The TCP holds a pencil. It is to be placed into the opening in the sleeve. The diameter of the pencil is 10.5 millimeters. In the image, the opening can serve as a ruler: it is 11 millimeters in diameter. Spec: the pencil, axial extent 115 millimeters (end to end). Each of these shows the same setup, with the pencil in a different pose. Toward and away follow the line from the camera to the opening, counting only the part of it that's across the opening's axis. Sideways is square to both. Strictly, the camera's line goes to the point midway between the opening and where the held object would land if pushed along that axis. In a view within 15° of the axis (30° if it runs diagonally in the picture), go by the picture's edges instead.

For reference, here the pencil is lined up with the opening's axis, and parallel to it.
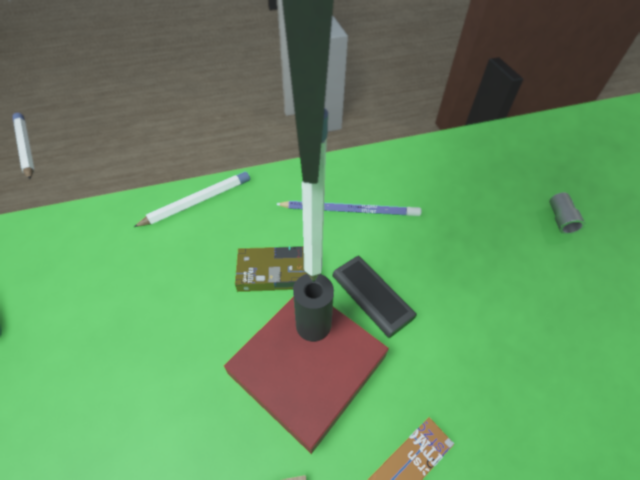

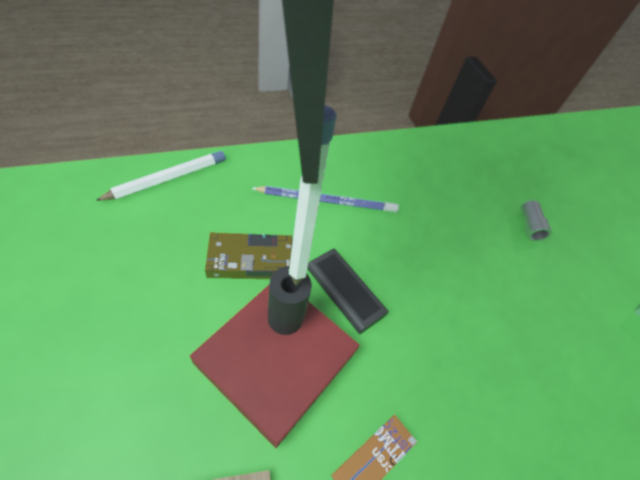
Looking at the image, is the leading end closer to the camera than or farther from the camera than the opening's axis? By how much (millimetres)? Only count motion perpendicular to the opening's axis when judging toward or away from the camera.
2 mm closer
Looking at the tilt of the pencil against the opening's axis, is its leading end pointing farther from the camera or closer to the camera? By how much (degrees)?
4 deg closer
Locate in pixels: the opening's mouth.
(290,284)

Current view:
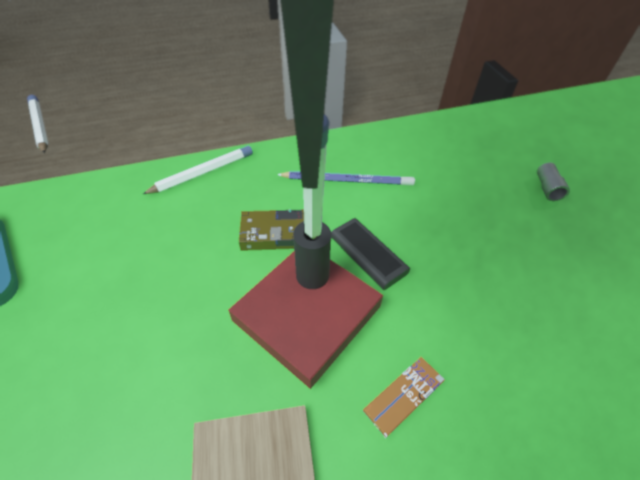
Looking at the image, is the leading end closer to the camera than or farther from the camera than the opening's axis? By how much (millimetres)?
10 mm closer
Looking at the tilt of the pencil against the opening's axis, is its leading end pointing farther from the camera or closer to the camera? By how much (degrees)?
18 deg farther
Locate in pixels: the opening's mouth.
(312,233)

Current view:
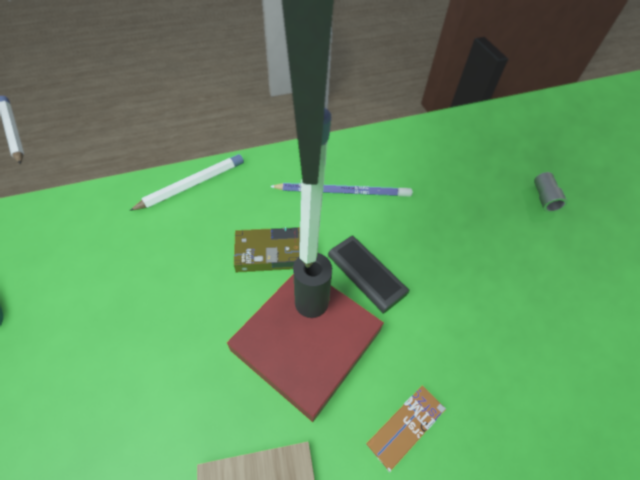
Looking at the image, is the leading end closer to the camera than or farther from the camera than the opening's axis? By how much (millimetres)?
6 mm closer
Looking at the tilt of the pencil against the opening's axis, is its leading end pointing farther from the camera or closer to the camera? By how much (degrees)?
3 deg farther
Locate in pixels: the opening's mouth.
(312,268)

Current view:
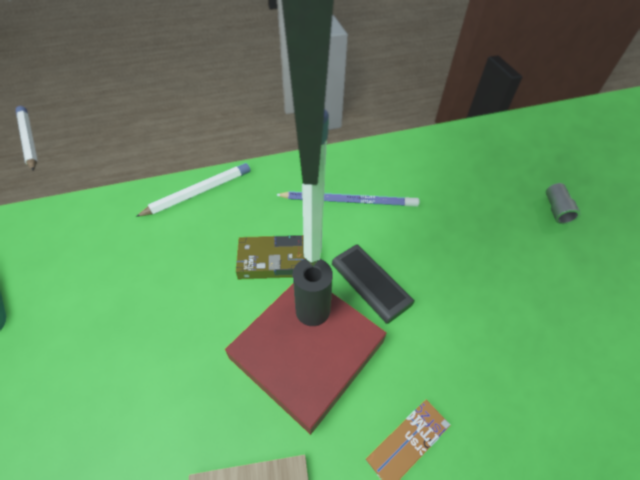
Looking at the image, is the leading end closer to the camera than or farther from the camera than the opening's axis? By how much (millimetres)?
0 mm
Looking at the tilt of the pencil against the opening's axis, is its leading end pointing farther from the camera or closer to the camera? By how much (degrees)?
6 deg farther
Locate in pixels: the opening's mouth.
(312,273)

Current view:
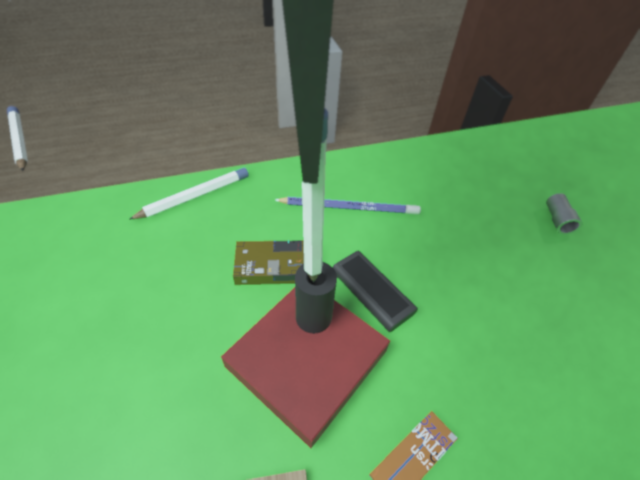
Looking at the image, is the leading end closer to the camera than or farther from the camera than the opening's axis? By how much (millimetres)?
4 mm closer
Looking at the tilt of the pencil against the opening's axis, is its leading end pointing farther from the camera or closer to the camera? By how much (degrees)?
2 deg farther
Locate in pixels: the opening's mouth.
(316,277)

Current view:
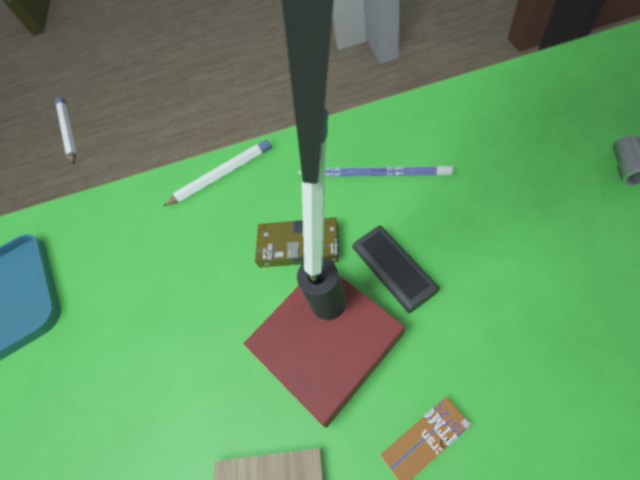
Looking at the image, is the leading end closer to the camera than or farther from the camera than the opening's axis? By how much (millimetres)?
3 mm closer
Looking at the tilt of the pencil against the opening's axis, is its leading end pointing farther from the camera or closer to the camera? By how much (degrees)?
4 deg closer
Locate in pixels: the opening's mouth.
(317,275)

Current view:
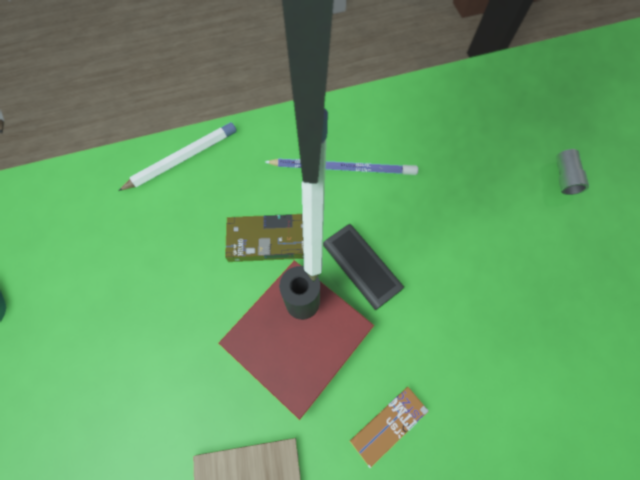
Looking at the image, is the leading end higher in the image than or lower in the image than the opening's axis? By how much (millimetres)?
1 mm lower
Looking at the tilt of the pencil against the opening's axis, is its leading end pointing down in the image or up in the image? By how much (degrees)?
16 deg down
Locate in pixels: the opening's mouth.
(299,285)
